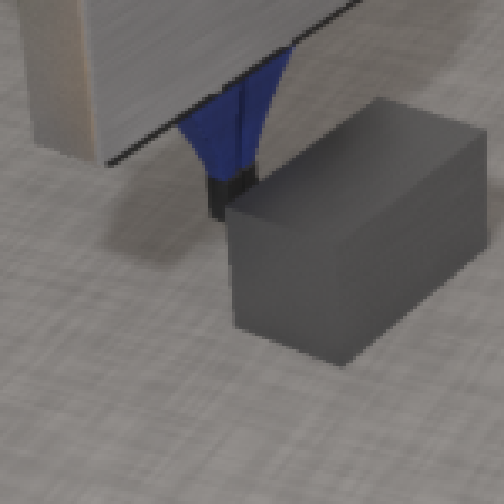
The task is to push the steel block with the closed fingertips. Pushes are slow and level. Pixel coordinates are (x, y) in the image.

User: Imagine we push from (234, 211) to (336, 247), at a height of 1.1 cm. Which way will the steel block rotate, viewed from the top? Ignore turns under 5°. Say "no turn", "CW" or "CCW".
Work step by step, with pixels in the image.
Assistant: In the image, it goes mostly right.
The center of mass is at (361, 227). Projected to the push's height, it's at (362, 254).
The push's line passes through the center of mass.
Pushing right, through the center of mass, slides it with almost no turn.
Answer: no turn
